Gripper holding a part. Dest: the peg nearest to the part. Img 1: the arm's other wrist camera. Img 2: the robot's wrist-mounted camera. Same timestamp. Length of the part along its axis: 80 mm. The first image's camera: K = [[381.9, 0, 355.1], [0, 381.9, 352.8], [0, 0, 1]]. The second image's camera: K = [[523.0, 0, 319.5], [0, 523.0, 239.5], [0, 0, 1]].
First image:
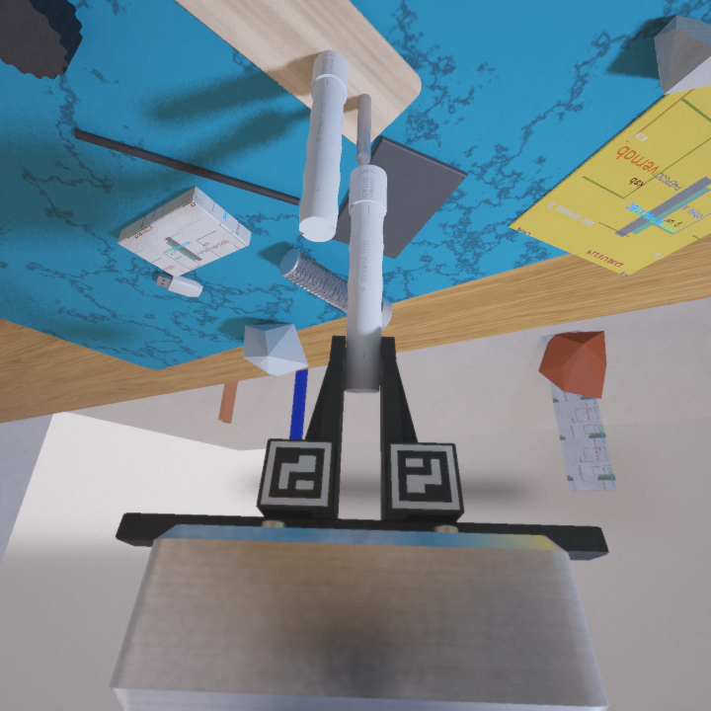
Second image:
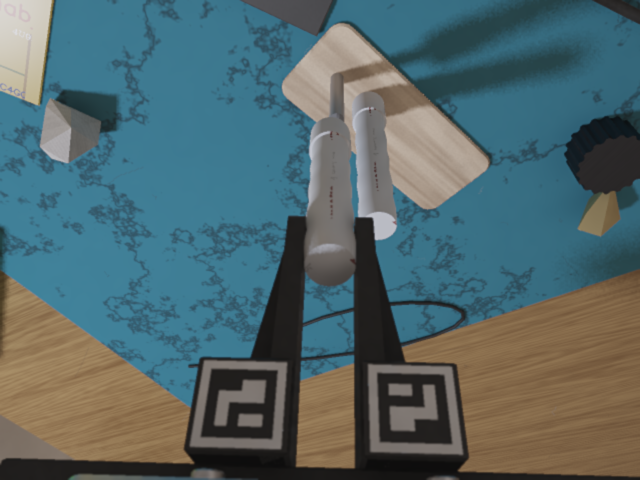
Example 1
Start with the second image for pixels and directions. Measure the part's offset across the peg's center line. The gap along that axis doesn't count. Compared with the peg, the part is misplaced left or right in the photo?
Left
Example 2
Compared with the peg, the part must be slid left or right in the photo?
Right
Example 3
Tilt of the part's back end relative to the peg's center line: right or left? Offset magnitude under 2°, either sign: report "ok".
ok
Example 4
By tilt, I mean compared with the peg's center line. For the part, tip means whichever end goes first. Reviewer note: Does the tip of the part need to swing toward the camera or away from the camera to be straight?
The tip needs to swing 10° toward the camera.
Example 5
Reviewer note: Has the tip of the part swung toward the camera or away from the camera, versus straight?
The tip has swung 10° away from the camera.
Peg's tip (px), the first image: [363, 159]
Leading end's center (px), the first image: [368, 177]
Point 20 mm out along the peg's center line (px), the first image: [362, 198]
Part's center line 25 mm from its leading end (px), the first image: [366, 237]
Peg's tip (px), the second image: [336, 120]
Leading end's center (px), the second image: [330, 135]
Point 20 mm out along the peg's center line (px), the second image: [336, 149]
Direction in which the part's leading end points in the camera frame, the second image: [0.02, -0.52, 0.85]
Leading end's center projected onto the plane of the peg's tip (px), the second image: [330, 121]
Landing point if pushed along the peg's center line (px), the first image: [368, 157]
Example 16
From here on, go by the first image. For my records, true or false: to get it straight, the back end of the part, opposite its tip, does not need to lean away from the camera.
True
